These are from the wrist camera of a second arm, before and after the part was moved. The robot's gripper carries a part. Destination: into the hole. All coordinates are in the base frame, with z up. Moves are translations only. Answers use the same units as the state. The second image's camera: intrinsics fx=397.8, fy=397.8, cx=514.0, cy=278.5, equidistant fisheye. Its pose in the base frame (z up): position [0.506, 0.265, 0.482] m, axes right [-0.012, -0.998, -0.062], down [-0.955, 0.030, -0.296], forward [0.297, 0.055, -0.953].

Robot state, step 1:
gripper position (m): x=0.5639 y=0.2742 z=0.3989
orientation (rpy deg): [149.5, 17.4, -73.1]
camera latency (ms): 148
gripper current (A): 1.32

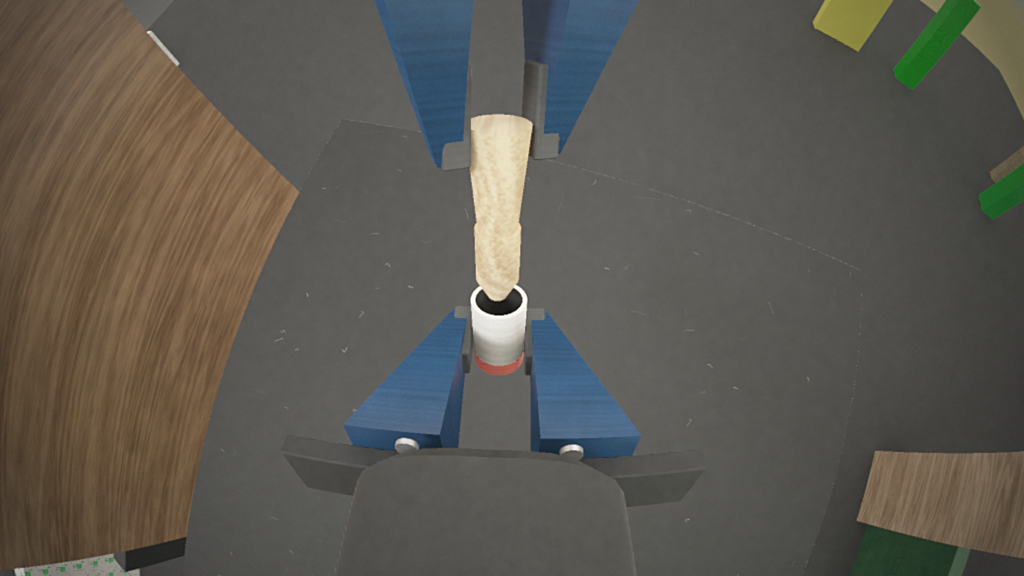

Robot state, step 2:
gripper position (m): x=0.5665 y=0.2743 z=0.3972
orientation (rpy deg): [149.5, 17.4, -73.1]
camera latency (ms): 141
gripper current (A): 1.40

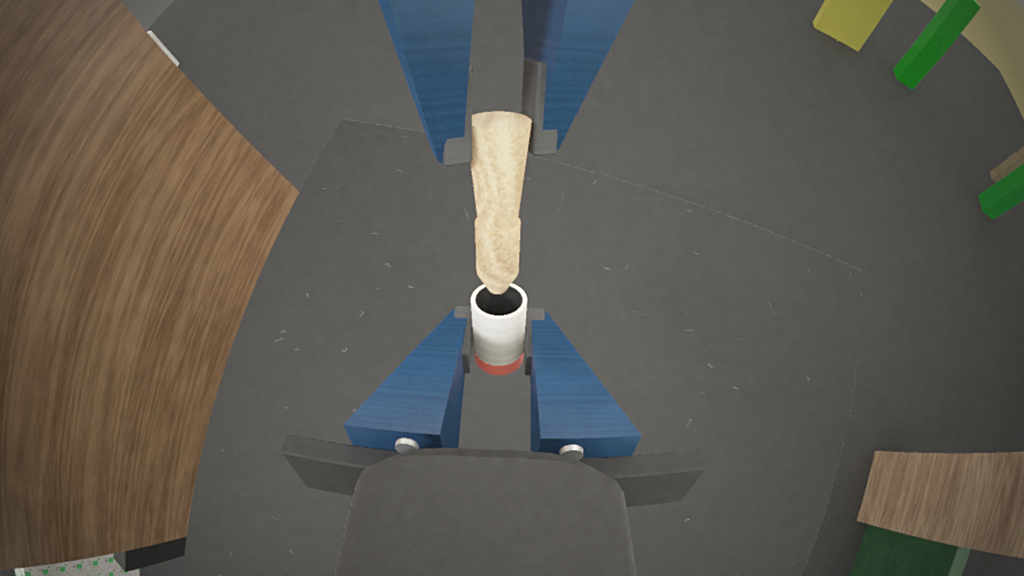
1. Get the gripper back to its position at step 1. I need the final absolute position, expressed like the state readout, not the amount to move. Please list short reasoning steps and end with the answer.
Now at x=0.5665 y=0.2743 z=0.3972
Move by x=-0.0026 y=-0.0001 z=0.0017
x: 0.5665 - 0.0026 = 0.5639
y: 0.2743 - 0.0001 = 0.2742
z: 0.3972 + 0.0017 = 0.3989
So: x=0.5639 y=0.2742 z=0.3989
